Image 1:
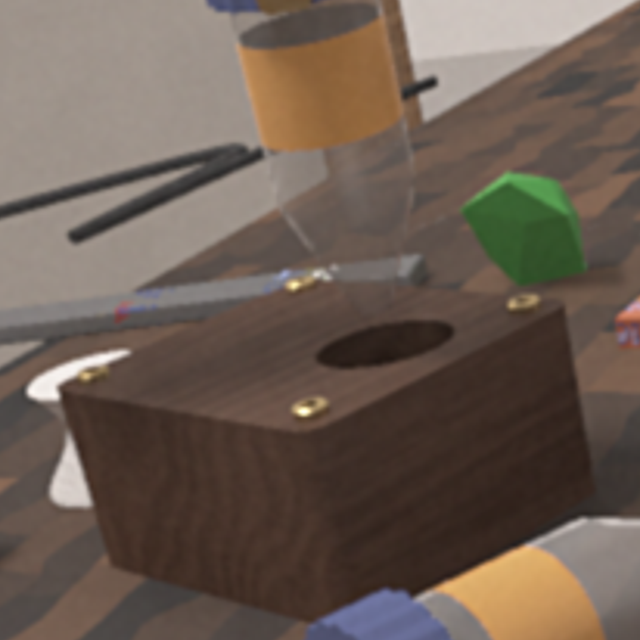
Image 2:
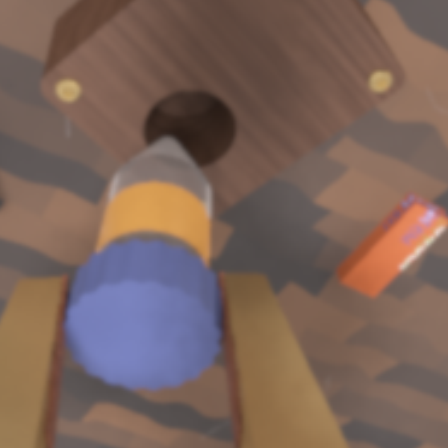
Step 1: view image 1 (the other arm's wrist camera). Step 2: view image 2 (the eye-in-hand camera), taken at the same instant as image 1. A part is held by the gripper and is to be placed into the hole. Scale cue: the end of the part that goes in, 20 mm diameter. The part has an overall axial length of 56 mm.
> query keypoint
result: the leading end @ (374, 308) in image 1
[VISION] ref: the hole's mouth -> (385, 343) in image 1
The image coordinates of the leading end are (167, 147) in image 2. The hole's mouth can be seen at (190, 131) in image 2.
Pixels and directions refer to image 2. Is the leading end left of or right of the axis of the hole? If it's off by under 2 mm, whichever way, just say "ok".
left
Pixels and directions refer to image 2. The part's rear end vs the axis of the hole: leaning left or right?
left
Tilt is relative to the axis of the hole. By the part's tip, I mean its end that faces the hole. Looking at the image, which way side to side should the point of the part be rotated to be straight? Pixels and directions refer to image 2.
Left
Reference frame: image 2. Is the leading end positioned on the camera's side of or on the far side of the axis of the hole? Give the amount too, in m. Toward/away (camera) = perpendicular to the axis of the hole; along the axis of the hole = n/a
camera's side, 0.0007 m
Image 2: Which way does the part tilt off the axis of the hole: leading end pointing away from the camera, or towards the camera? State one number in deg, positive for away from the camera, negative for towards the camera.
1
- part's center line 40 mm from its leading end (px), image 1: (310, 33)
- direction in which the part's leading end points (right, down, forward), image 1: [0.17, 0.83, 0.53]
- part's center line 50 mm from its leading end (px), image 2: (145, 311)
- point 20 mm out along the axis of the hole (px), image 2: (195, 182)
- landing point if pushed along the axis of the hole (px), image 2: (166, 130)
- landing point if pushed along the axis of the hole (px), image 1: (384, 354)
